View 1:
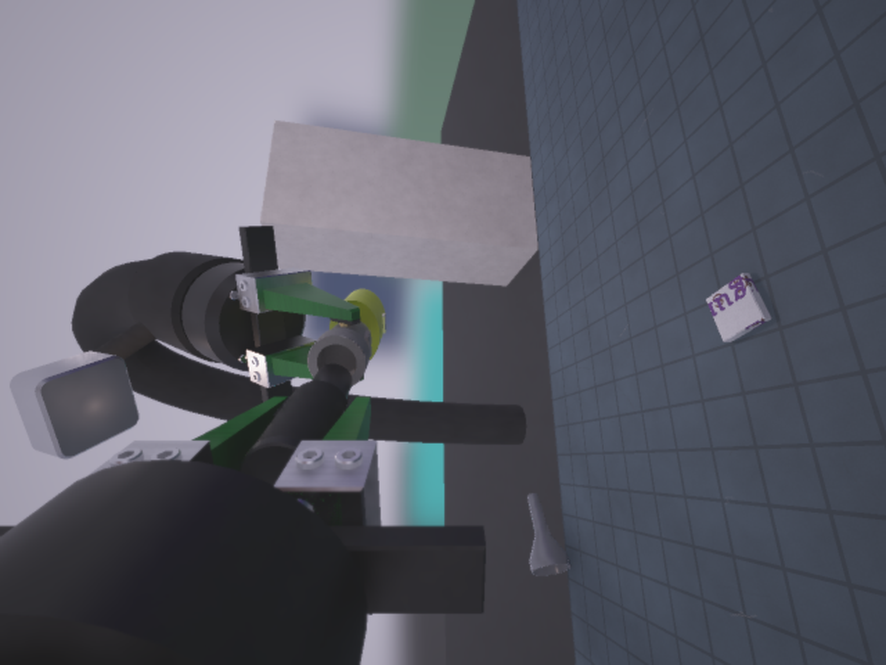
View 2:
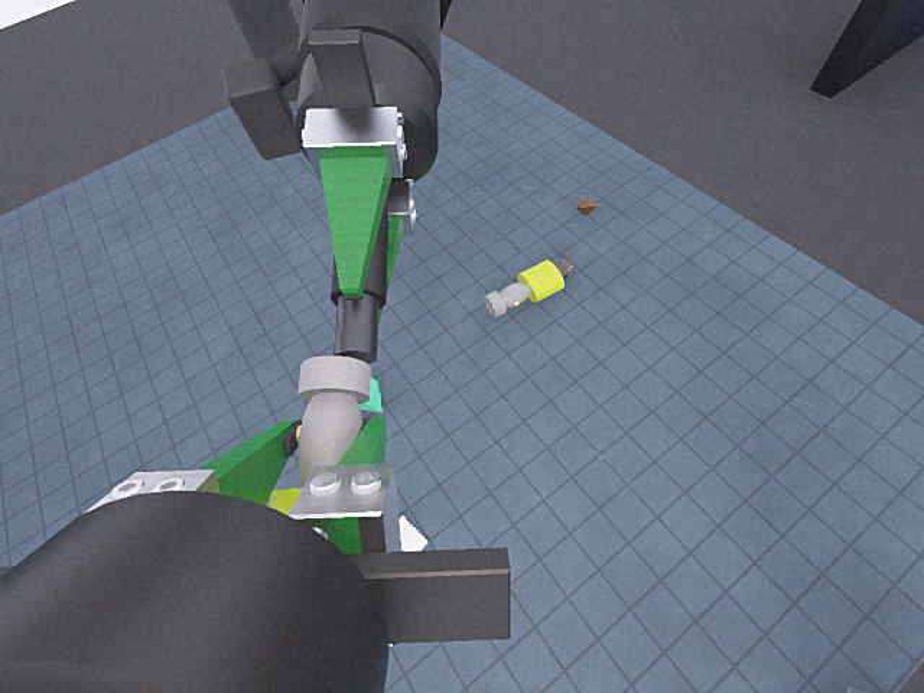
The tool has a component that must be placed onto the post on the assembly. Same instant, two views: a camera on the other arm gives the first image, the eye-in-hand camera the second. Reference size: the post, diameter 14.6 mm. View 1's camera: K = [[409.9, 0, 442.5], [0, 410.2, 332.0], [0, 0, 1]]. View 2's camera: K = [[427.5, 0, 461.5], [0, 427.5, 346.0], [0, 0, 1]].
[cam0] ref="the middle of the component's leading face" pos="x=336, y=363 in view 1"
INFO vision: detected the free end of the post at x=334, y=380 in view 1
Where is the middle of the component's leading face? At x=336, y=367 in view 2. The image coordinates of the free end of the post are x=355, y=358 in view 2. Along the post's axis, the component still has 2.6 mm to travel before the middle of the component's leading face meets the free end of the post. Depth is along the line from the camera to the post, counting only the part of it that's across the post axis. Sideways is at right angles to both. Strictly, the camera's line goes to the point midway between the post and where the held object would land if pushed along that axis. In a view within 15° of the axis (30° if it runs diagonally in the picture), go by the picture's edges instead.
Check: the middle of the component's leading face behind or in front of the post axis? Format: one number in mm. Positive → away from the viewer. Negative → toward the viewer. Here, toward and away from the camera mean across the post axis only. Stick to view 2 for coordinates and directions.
3
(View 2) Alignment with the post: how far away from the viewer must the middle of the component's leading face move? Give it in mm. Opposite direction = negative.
-3
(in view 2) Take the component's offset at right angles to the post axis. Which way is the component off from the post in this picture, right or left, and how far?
Left, 6 mm
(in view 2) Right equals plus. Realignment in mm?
6 mm
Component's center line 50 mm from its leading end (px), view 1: x=357, y=328
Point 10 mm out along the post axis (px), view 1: x=339, y=371
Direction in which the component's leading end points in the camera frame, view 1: [0.03, 0.28, -0.96]
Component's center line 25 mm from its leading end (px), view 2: x=331, y=440
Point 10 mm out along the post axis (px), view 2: x=353, y=386
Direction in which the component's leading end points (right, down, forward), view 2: [-0.04, -0.93, 0.37]
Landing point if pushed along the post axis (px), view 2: x=337, y=360
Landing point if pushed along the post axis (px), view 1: x=335, y=365
